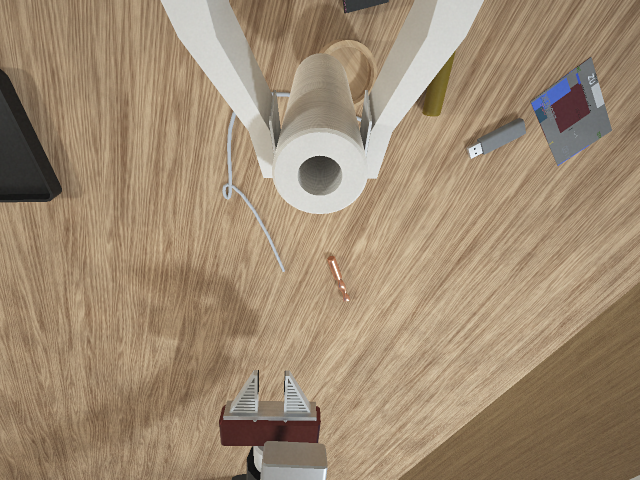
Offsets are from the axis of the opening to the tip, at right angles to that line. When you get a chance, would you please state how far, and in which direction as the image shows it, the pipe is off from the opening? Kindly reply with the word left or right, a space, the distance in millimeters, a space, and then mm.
left 23 mm

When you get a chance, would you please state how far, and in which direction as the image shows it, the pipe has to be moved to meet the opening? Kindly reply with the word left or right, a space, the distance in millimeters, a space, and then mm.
right 23 mm

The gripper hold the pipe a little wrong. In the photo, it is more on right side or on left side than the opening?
Left side

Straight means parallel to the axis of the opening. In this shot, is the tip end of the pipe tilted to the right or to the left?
It's tilted to the right.

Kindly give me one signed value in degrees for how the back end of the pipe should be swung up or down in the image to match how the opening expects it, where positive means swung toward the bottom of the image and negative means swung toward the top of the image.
-6°

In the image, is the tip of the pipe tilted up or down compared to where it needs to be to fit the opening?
up

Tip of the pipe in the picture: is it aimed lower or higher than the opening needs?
higher
